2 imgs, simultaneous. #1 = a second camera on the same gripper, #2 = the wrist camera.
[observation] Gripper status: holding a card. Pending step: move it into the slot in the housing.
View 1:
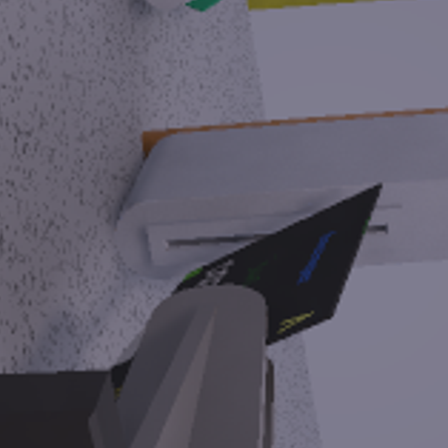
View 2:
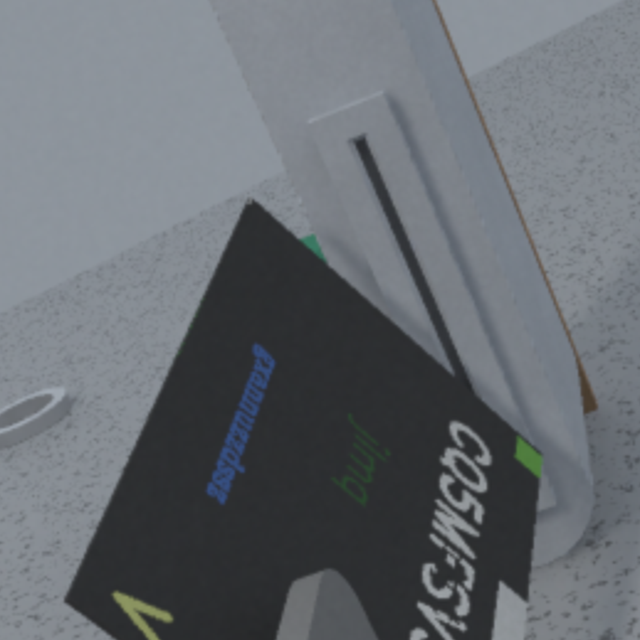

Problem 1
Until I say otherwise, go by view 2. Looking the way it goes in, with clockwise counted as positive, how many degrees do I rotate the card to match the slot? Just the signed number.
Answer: +23

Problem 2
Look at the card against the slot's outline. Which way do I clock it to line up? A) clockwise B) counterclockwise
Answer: A

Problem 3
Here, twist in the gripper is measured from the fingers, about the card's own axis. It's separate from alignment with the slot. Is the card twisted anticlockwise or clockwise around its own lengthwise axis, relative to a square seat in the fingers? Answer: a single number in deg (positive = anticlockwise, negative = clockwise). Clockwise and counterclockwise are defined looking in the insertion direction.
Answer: 24

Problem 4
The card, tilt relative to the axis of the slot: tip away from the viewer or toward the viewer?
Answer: toward

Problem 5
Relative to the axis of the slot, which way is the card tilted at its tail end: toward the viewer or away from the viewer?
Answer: away

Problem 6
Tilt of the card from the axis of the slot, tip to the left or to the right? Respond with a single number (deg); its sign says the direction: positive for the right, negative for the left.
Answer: 3

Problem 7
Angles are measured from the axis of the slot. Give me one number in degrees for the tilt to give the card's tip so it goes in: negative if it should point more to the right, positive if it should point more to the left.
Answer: +3°
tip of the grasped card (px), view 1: (282, 230)
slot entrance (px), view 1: (275, 237)
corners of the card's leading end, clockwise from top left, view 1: (193, 270), (375, 184), (377, 188), (194, 273)
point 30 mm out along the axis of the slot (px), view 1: (268, 292)
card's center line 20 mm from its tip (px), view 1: (266, 255)
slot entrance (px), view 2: (437, 323)
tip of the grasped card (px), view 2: (400, 331)
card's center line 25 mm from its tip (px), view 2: (375, 429)
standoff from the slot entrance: 5.8 mm
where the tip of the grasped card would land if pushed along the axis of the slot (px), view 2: (402, 317)
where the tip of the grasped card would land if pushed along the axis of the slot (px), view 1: (283, 221)

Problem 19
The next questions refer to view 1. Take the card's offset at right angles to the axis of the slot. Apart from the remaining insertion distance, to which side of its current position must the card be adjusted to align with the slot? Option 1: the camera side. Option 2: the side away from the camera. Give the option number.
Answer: 2

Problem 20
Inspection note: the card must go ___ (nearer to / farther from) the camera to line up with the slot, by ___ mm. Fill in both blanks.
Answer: Farther from, 4.6 mm
